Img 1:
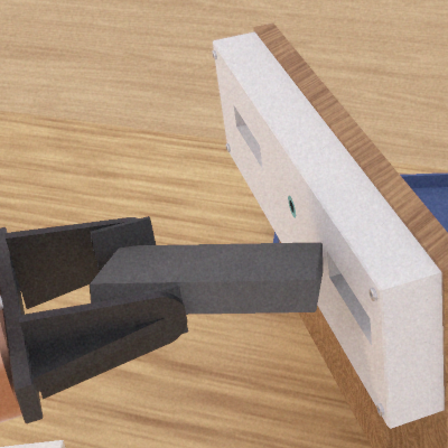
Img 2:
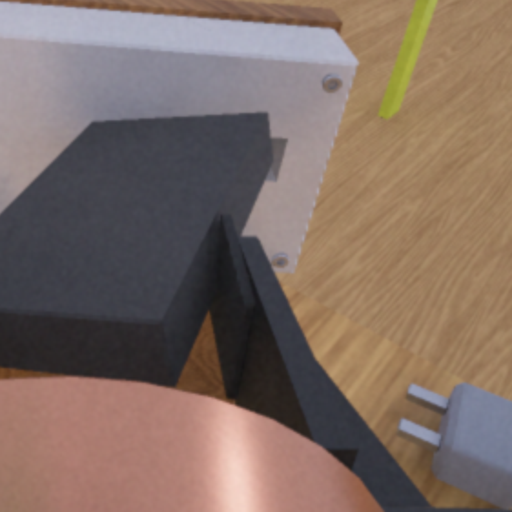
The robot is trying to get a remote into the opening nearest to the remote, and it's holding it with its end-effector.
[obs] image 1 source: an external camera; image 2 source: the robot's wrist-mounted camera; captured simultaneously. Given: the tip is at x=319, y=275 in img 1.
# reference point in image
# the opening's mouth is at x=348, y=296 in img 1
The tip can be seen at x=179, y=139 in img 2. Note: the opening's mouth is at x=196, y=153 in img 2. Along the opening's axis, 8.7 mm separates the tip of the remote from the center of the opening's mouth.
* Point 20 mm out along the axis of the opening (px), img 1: x=299, y=311
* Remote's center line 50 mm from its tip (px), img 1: x=188, y=277
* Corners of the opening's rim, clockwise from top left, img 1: x=326, y=250, x=370, y=318, x=372, y=346, x=329, y=277
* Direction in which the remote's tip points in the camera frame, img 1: [1.00, -0.02, -0.02]
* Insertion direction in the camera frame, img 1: [0.92, -0.24, 0.29]
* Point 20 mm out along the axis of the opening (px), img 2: x=206, y=195
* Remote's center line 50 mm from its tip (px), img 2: x=106, y=242
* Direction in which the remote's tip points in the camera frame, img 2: [0.40, -0.45, 0.80]
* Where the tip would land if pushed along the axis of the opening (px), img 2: x=176, y=122
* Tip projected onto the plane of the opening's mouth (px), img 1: x=340, y=269
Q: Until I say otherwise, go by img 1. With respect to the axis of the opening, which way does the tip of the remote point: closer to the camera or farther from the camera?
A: Closer
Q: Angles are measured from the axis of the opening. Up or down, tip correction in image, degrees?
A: Up 15°
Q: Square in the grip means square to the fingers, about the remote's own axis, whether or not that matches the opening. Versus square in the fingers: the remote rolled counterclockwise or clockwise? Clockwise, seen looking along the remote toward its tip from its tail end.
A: Counterclockwise
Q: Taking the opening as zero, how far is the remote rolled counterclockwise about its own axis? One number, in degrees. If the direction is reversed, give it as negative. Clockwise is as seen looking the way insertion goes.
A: 18
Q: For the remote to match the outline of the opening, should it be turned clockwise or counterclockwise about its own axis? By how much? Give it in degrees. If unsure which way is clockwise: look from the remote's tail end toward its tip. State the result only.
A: Clockwise, 18°
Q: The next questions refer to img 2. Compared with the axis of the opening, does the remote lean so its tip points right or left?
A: Right
